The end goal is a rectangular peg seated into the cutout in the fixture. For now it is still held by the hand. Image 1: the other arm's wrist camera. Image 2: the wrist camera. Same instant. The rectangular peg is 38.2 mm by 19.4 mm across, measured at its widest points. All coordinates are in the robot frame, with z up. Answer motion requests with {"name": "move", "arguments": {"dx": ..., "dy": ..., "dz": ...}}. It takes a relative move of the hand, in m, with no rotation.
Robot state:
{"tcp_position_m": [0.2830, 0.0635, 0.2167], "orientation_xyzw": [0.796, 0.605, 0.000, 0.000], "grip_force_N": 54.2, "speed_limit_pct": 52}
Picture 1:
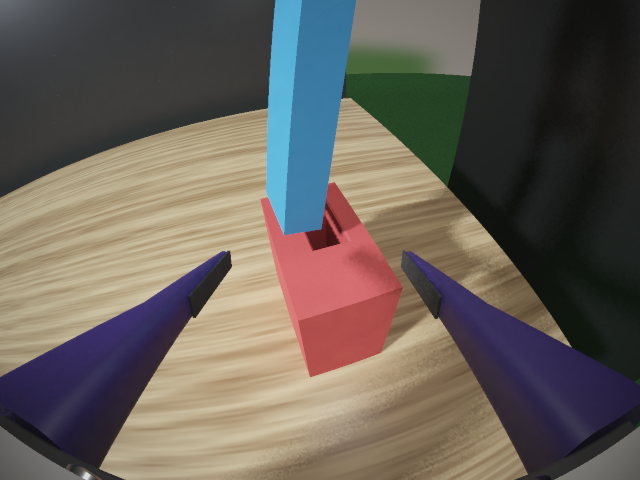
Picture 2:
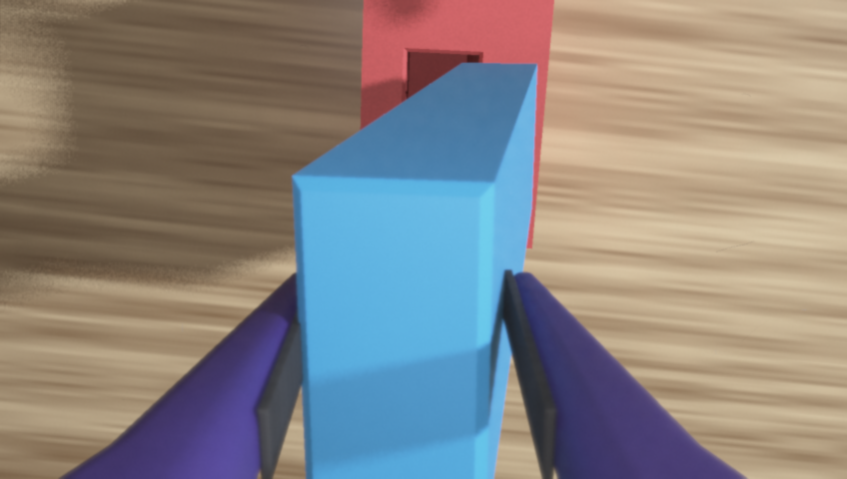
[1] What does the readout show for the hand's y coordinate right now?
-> 0.0635 m
